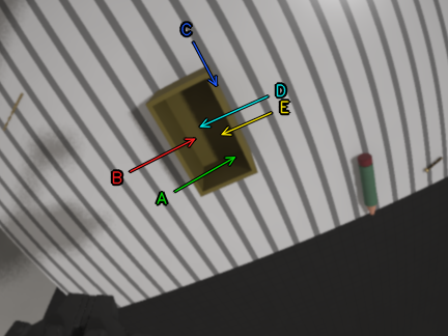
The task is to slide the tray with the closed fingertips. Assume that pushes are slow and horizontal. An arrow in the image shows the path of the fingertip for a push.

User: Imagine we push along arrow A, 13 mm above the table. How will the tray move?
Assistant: It slides, and turns counterclockwise by about 35° (seen from above).
